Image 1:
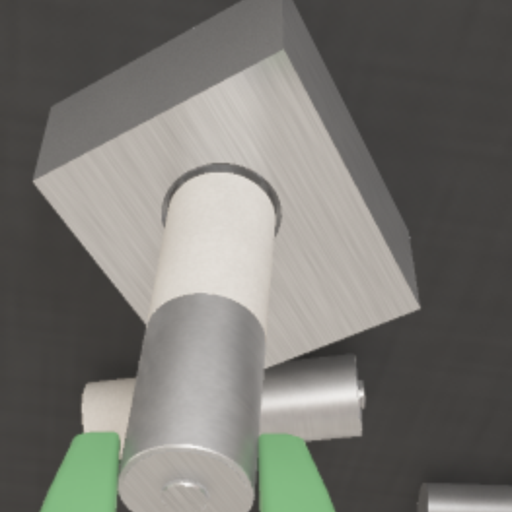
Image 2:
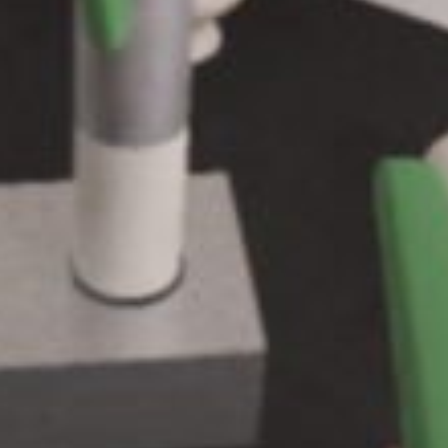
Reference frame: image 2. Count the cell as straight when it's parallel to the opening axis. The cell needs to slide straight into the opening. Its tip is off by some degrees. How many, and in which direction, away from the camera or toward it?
3 degrees, toward the camera.
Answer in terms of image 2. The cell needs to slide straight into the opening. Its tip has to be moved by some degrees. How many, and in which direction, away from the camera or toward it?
3 degrees, away from the camera.
